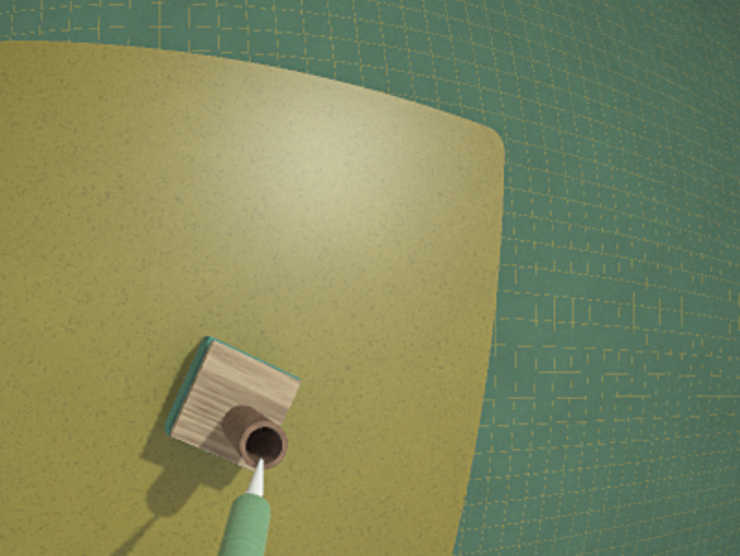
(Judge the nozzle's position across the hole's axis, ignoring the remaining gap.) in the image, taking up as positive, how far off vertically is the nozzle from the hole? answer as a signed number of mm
-5.8 mm
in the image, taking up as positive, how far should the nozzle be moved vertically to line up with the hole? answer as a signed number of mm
+5.8 mm
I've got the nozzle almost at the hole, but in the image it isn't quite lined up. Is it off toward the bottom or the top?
bottom
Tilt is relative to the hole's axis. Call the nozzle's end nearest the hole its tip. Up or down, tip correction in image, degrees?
Down 12°
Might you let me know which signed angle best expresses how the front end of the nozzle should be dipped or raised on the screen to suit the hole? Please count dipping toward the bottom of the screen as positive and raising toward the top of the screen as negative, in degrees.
+12°
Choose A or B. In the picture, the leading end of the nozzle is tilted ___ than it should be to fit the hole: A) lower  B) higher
B
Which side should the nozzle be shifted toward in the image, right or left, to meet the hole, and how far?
Right, 1.6 mm
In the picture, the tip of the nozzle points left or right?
right
